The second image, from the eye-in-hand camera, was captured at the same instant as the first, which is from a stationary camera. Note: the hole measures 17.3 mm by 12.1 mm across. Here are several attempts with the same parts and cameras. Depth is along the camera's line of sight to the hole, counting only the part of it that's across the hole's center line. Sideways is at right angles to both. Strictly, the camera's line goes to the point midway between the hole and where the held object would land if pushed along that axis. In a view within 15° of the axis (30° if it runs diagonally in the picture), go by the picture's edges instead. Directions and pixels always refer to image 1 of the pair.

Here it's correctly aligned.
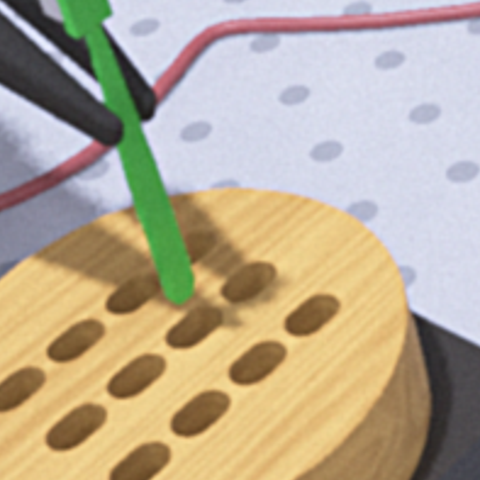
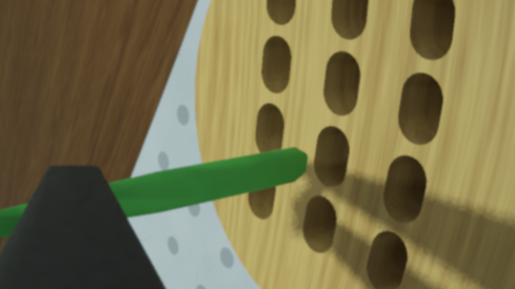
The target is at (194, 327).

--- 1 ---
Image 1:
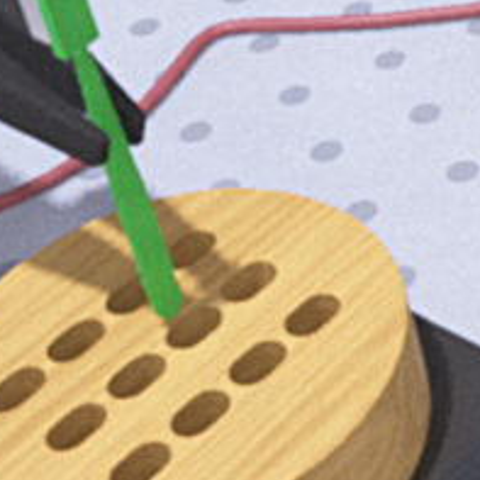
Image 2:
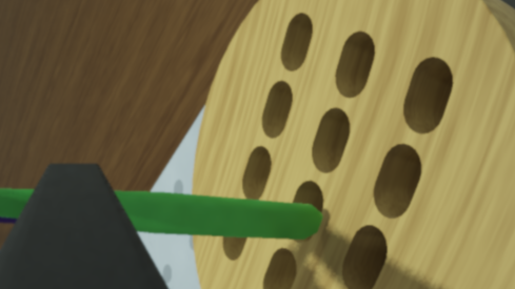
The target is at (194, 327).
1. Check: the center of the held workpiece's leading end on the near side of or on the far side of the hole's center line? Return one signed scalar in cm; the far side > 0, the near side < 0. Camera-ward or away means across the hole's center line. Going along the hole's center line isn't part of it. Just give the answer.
0.65

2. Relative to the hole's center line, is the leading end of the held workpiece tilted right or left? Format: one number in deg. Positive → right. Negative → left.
0

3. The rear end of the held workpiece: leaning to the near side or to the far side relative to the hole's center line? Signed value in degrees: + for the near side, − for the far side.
0
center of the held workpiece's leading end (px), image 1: (171, 313)
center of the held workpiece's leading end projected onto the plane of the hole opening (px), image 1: (173, 318)

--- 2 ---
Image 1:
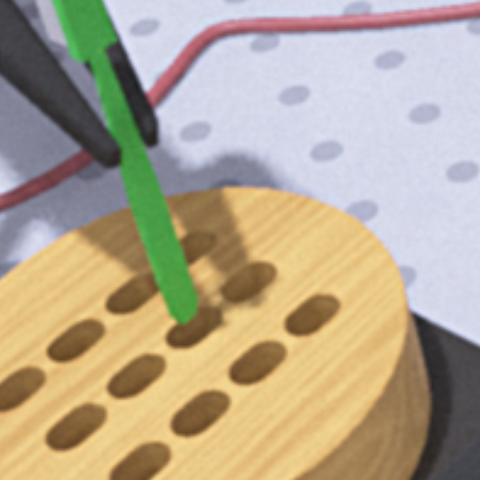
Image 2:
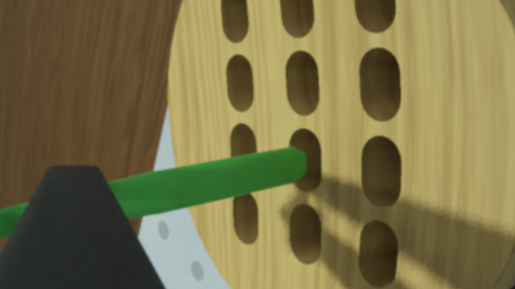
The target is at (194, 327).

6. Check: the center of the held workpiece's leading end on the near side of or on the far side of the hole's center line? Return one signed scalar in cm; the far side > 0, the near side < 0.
0.16

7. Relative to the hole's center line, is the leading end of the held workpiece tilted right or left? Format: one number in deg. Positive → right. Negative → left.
0

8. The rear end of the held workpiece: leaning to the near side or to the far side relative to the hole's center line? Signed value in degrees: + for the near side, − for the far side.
0
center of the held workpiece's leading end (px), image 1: (187, 317)
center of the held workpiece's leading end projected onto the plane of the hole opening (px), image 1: (189, 325)

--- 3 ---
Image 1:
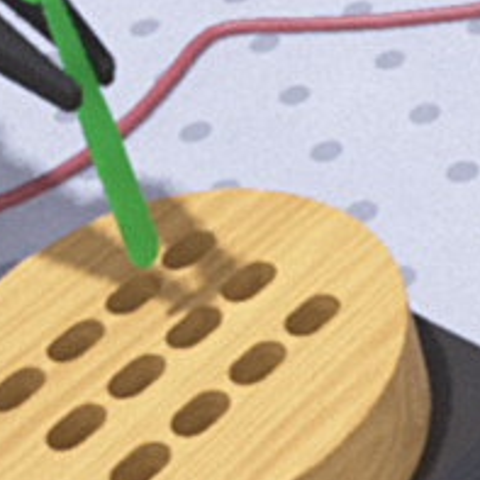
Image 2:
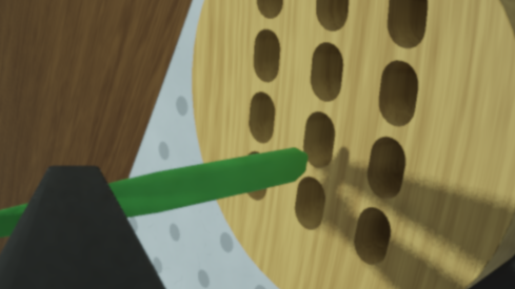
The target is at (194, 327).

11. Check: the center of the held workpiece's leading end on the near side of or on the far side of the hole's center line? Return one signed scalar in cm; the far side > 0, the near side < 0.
1.00

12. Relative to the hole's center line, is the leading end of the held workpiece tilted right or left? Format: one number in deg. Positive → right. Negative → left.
1

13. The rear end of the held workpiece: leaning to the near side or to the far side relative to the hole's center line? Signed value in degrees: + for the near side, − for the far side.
1
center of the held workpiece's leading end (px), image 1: (148, 262)
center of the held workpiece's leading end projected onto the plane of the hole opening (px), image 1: (166, 312)

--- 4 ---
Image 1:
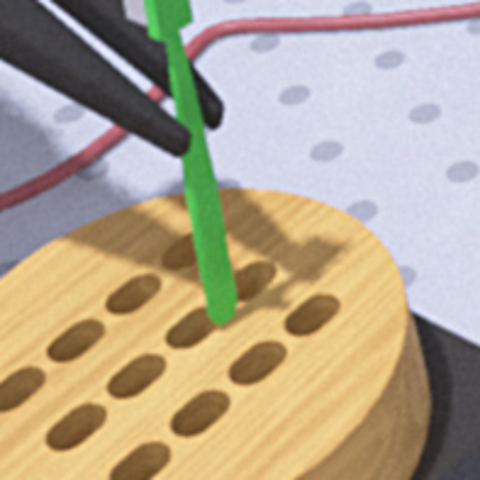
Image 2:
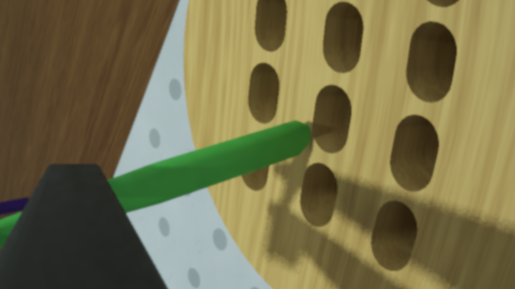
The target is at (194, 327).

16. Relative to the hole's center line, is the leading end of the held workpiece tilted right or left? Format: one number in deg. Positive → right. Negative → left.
-6

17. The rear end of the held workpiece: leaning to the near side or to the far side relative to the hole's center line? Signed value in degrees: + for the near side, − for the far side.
-4
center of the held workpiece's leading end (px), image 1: (225, 319)
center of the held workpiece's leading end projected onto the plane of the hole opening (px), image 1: (226, 322)

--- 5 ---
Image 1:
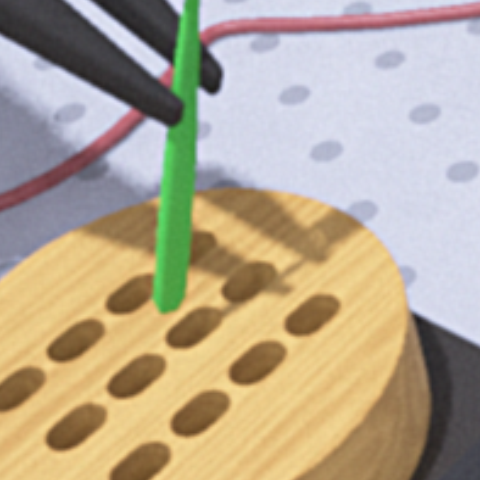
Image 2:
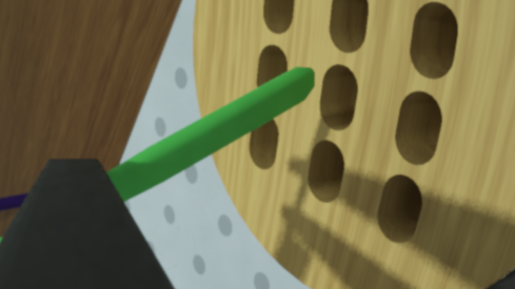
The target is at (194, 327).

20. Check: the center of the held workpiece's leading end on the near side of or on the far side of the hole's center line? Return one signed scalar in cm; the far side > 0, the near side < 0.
-0.30

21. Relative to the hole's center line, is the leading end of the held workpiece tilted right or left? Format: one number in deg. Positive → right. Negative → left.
-19

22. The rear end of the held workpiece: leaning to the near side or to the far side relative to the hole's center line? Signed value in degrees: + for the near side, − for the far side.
-9
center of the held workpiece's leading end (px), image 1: (168, 310)
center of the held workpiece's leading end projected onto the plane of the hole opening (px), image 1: (179, 341)
